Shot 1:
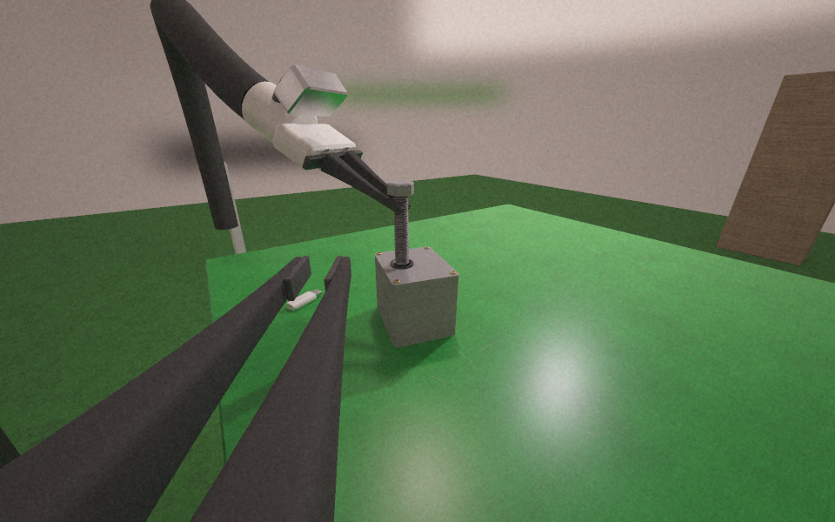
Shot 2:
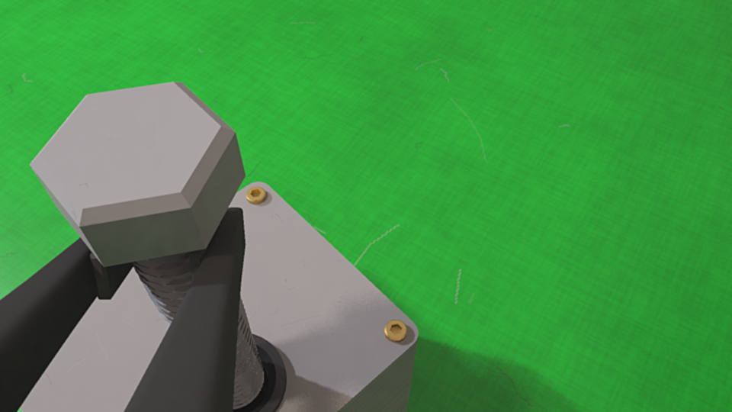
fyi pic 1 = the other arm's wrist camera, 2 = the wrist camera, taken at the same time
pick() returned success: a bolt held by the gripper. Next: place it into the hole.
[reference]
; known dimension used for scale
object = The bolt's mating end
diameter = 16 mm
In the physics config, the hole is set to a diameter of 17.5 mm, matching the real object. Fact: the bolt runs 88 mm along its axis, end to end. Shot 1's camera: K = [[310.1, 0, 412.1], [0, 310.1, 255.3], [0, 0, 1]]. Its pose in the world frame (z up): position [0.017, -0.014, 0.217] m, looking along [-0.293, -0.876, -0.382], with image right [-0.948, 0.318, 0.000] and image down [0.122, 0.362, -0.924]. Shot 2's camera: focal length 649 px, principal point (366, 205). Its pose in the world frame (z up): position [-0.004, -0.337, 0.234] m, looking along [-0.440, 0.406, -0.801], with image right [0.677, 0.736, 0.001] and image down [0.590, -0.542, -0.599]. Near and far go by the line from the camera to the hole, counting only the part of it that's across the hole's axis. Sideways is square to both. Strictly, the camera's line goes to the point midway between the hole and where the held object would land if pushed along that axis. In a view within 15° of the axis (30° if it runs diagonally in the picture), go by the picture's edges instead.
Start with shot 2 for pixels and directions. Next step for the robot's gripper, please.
It's lined up and straight, so push it straight in.
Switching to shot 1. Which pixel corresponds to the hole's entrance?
(402, 262)
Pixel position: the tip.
(401, 262)
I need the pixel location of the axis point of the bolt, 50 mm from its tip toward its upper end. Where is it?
(401, 219)
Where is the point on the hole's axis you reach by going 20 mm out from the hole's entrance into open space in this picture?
(401, 245)
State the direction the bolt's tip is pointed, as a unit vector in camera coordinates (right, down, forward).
[0.00, 0.92, 0.38]
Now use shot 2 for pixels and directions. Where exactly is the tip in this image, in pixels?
(233, 380)
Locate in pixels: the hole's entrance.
(233, 380)
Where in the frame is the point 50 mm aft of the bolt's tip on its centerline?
(190, 278)
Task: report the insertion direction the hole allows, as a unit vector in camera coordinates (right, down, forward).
[0.00, 0.60, 0.80]
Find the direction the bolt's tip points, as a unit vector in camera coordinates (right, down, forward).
[0.00, 0.60, 0.80]
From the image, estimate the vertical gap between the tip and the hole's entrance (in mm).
0.2 mm
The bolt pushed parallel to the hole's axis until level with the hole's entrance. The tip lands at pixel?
(233, 380)
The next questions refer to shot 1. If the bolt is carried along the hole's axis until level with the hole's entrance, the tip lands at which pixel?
(401, 262)
